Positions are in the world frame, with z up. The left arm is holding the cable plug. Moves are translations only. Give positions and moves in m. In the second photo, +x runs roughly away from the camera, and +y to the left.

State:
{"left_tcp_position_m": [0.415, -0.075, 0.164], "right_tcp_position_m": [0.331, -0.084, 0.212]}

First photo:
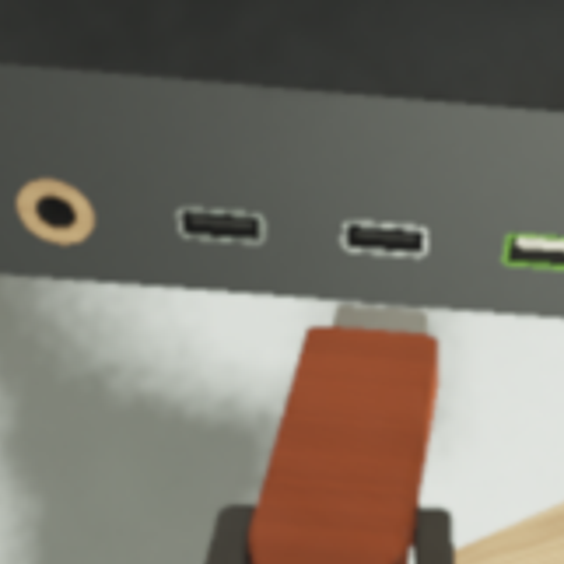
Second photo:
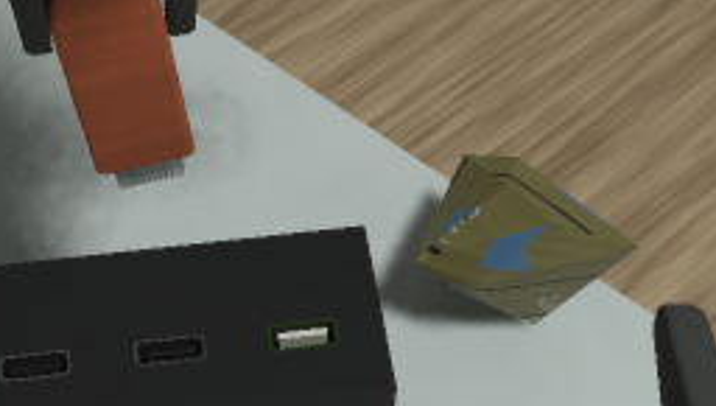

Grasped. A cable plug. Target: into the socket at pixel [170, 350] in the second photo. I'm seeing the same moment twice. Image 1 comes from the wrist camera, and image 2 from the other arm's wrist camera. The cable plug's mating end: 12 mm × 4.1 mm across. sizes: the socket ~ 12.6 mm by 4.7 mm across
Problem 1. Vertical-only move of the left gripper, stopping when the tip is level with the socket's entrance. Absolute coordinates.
[0.415, -0.075, 0.128]
